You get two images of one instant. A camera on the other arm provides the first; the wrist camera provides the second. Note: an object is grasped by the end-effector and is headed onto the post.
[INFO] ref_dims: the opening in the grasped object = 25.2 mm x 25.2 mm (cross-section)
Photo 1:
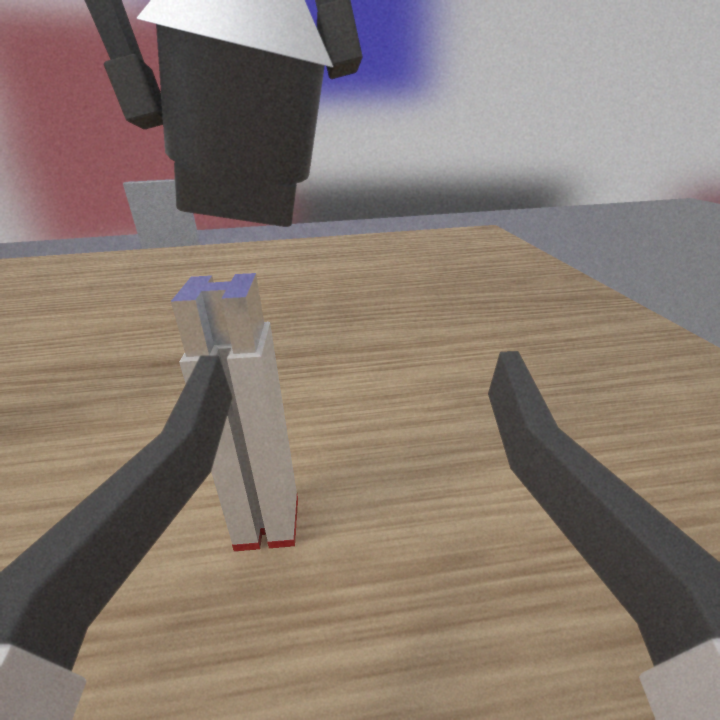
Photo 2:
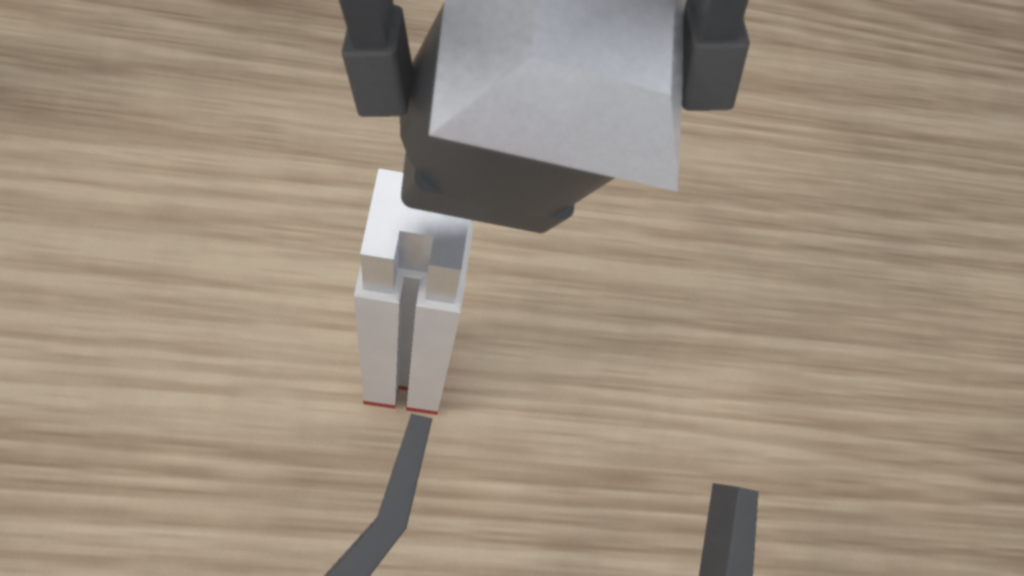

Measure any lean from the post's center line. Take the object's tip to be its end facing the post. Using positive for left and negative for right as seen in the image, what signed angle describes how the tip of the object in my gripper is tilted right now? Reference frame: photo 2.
14°
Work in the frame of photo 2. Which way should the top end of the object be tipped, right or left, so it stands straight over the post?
It should be tipped left.
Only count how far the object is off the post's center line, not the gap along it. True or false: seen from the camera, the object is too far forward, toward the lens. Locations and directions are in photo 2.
False
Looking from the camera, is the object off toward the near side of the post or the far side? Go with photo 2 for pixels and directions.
Far side
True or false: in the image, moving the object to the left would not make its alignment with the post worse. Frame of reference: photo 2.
True
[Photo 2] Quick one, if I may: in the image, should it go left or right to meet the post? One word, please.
left
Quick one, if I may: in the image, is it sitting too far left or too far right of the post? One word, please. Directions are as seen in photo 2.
right
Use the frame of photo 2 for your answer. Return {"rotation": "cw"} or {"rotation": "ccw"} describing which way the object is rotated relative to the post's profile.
{"rotation": "ccw"}
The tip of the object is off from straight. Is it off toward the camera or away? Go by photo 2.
away
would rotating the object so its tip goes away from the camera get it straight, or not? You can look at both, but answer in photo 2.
no
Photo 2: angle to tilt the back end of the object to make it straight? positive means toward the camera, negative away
-12°
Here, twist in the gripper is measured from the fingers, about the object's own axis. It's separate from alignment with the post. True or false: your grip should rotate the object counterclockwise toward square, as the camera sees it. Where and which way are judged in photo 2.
True
